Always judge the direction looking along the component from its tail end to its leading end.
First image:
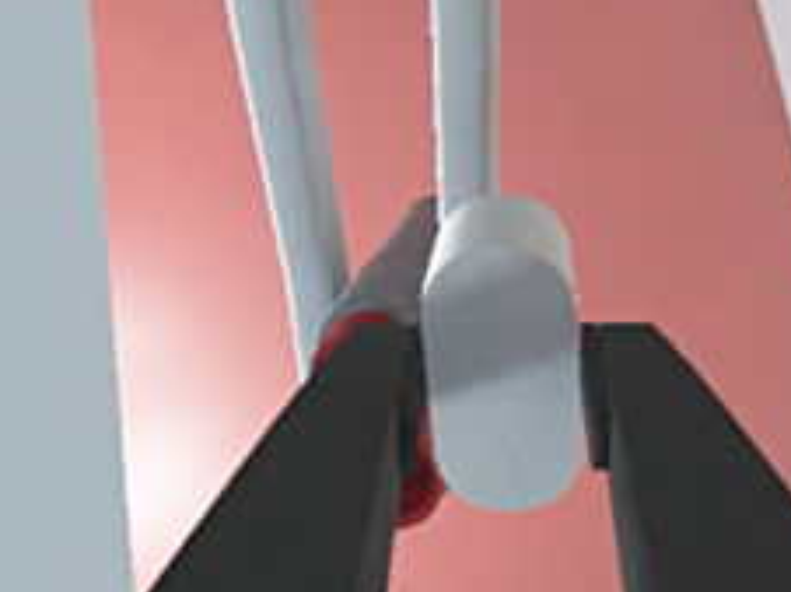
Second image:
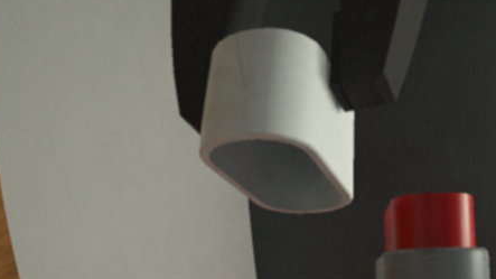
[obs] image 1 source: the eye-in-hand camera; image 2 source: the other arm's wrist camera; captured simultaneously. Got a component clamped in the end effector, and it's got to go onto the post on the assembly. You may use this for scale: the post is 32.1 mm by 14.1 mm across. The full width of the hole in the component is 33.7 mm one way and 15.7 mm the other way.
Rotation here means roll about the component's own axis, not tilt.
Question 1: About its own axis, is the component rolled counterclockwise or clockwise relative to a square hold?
counterclockwise
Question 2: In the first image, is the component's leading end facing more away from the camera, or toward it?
away
